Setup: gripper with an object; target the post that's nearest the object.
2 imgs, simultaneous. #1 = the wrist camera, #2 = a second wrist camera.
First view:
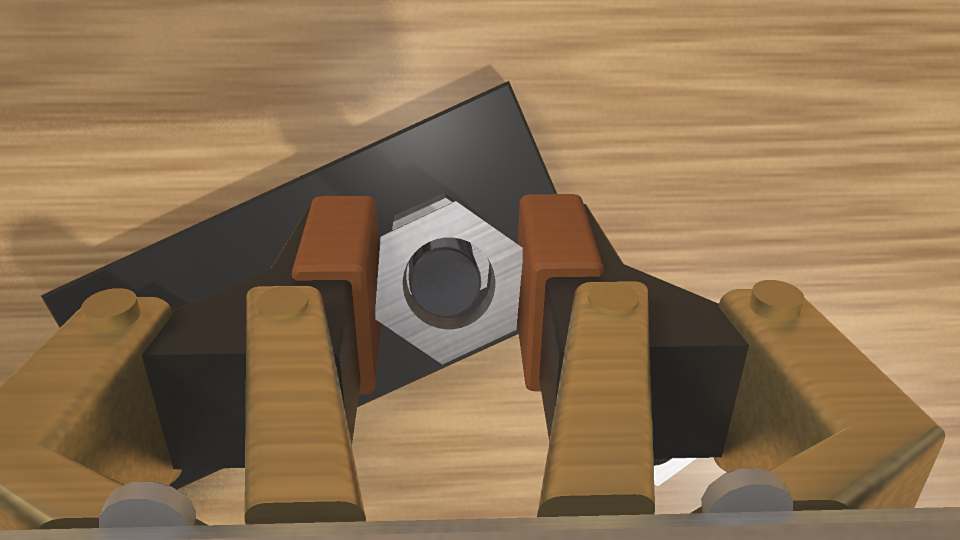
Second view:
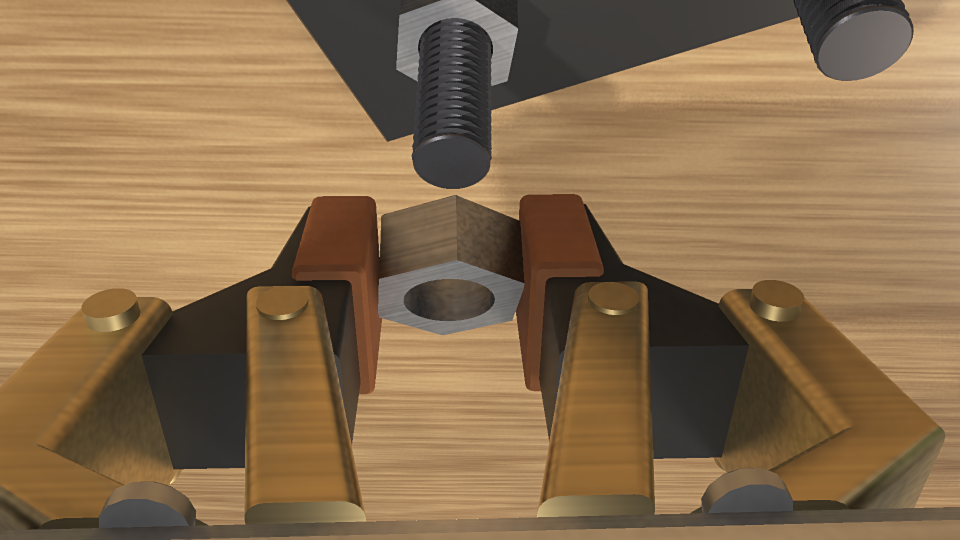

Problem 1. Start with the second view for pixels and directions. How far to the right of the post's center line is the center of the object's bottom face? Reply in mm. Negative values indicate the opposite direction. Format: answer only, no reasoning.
-0.1
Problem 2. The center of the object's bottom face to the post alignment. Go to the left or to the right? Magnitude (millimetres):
Right, 0.1 mm
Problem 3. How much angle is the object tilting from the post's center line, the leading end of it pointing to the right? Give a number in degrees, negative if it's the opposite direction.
-2
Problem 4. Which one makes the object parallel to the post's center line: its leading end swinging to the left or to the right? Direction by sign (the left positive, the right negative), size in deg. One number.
-2
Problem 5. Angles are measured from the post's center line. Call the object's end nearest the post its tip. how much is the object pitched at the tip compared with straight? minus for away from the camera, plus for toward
+6°
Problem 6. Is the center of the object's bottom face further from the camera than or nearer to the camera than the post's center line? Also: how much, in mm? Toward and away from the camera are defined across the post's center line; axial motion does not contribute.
Further, 2.9 mm
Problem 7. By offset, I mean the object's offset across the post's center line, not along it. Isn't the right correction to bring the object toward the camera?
Yes
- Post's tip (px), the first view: (445, 283)
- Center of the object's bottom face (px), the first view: (449, 276)
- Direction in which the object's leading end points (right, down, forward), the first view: [-0.04, -0.09, 0.99]
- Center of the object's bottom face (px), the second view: (448, 237)
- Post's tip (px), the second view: (451, 164)
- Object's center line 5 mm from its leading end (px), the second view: (448, 274)
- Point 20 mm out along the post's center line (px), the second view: (446, 300)
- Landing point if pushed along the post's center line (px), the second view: (450, 180)
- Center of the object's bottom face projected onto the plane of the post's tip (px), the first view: (446, 262)
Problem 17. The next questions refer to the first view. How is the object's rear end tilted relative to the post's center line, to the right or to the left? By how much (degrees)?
Left, 2°
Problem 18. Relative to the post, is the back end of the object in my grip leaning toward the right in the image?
No
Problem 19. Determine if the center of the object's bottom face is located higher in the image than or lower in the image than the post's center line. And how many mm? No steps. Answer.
Higher, 2.9 mm
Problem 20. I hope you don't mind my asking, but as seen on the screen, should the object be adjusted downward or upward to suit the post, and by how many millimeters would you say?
Downward, 2.9 mm
